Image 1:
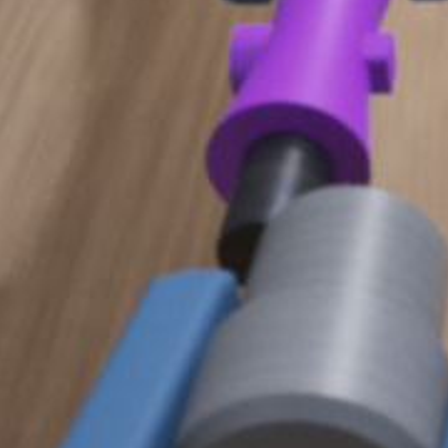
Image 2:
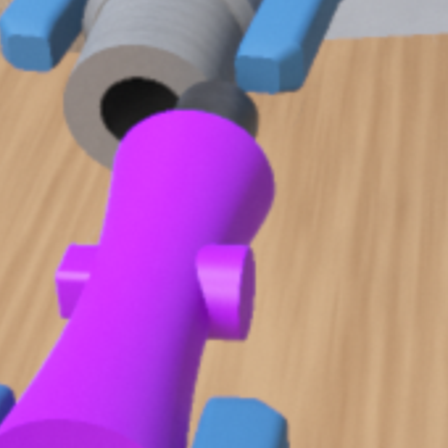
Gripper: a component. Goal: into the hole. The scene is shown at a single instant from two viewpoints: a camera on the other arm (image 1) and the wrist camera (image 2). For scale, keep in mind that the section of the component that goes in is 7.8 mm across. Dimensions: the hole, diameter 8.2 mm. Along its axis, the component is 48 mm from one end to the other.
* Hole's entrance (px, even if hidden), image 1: [354, 264]
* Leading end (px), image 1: [264, 258]
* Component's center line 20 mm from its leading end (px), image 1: [306, 101]
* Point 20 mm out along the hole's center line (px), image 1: [386, 116]
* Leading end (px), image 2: [218, 115]
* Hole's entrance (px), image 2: [143, 114]
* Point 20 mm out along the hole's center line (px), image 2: [88, 254]
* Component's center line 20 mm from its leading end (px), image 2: [170, 244]
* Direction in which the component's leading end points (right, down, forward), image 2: [0.10, -0.42, 0.90]
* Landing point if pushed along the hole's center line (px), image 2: [219, 112]
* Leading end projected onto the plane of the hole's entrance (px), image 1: [263, 261]
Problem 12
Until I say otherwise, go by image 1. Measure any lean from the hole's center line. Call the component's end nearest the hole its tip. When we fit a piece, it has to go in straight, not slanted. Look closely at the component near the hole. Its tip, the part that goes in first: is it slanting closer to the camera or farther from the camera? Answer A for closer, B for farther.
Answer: B
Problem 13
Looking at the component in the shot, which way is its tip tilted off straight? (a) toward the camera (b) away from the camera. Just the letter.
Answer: b
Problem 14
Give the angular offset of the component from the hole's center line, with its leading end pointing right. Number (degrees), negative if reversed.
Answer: 1
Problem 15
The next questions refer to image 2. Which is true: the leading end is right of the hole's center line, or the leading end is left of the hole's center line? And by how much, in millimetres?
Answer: 6.5 mm right
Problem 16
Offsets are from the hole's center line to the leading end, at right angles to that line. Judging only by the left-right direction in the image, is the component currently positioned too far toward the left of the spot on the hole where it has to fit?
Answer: No
